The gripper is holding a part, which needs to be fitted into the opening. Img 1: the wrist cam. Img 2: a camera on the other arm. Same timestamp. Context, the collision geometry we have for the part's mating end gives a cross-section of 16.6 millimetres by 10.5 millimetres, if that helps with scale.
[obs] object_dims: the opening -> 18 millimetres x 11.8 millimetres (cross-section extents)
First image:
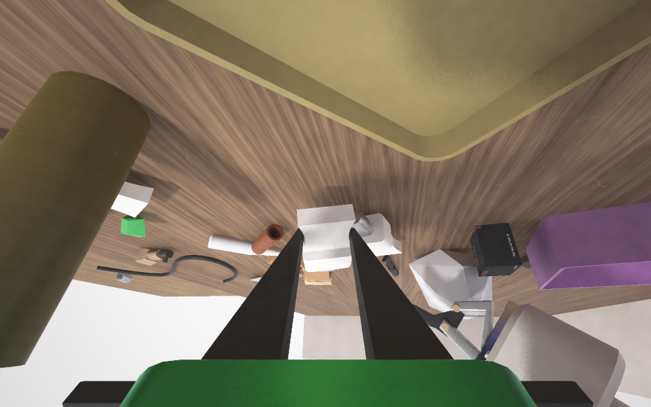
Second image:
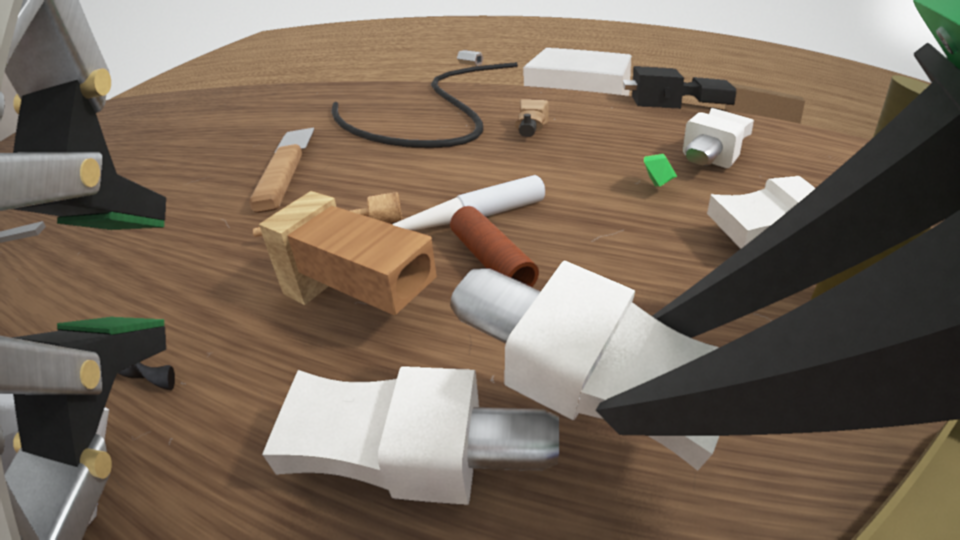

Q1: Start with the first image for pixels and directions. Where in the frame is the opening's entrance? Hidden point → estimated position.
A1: [315, 258]
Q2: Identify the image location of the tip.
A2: [326, 266]
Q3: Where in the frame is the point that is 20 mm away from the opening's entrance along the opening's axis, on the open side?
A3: [313, 251]
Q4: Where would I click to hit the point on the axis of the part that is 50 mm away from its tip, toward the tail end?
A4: [326, 235]
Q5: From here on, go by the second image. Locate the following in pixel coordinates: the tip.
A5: [464, 289]
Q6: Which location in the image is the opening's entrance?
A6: [413, 276]
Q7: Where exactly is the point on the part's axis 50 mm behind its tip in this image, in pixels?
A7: [639, 371]
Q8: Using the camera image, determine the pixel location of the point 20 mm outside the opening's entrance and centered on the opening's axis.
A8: [465, 295]
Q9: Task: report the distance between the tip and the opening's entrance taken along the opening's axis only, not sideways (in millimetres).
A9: 27.9 mm
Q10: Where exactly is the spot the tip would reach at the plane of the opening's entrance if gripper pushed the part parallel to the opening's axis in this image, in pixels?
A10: [385, 260]
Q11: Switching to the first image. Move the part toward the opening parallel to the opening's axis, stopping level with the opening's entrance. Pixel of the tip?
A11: [327, 274]
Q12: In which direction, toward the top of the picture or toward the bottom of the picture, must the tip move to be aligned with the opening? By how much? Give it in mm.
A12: up, 13.4 mm
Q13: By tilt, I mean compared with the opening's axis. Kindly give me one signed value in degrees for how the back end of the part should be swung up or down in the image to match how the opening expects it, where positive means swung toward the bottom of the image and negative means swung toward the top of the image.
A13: +6°
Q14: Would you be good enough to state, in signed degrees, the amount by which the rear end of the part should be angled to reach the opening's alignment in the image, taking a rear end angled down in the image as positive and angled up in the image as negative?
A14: +6°
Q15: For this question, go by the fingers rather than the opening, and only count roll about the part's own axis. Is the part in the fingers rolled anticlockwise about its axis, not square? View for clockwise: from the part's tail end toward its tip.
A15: yes
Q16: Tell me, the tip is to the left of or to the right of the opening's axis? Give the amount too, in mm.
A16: right, 10.4 mm
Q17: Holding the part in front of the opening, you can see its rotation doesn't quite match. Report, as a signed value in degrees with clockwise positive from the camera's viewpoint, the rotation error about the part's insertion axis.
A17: -8 degrees
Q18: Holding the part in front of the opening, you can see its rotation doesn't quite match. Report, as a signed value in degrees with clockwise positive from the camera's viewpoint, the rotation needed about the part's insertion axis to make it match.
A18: +8 degrees
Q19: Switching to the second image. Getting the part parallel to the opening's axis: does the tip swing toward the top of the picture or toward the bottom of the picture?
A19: down
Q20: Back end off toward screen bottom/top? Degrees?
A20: Toward screen bottom, 5°
